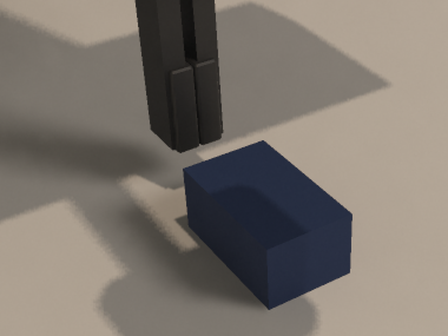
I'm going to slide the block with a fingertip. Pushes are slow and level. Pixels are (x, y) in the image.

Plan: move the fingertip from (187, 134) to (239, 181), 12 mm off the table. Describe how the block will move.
It slides along with almost no turn.
